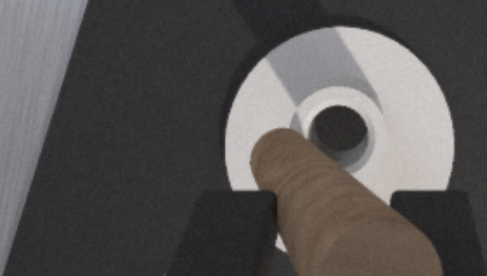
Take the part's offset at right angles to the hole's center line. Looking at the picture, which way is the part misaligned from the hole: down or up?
Down

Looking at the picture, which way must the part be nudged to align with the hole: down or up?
Up

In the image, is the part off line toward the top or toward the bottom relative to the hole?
Toward the bottom

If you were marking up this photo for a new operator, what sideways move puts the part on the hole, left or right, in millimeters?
Right, 10.9 mm

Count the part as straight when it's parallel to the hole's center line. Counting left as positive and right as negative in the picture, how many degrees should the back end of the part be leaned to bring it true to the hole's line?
14°

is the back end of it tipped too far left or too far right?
right

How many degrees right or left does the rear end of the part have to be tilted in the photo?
14° left.
